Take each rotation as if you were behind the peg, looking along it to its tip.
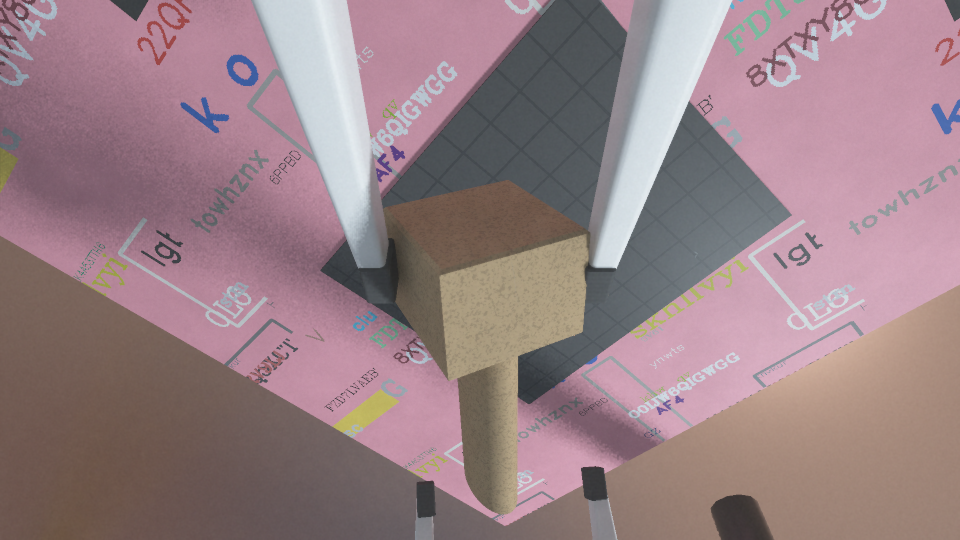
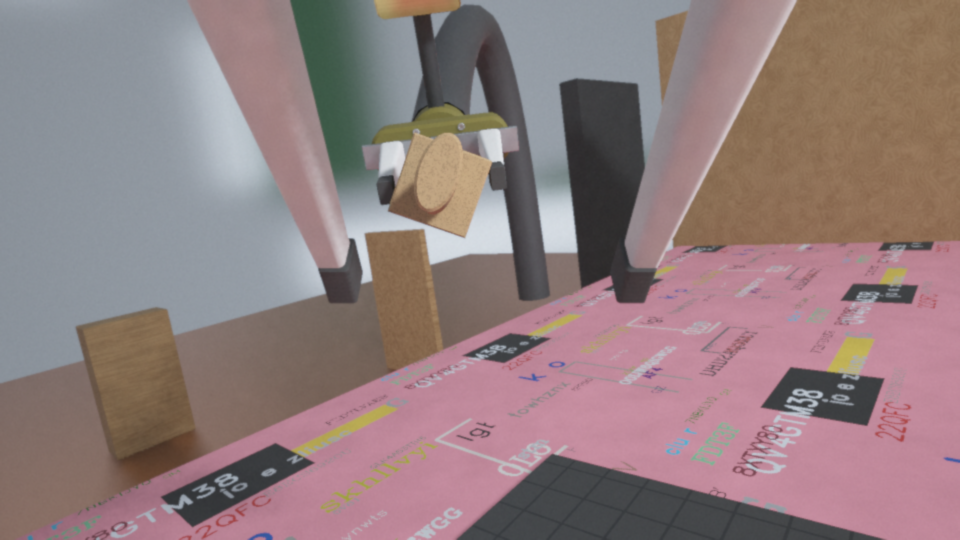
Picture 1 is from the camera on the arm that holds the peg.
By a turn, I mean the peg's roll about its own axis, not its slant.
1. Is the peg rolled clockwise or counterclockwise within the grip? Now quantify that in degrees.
27° counterclockwise
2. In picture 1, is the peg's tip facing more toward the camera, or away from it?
Away
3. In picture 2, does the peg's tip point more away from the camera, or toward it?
Toward
